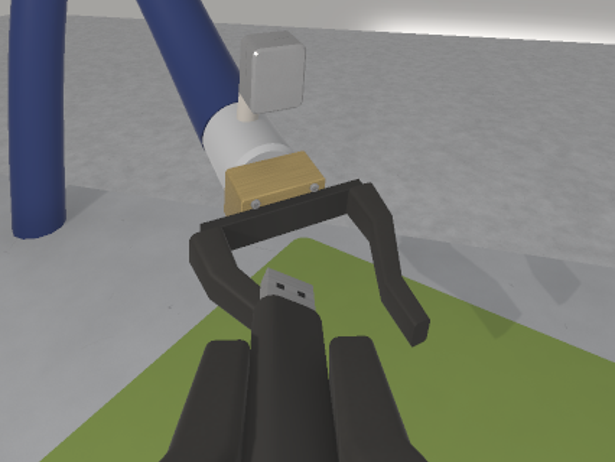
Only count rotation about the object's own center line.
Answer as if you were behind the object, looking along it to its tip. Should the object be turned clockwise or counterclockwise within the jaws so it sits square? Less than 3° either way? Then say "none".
Counterclockwise
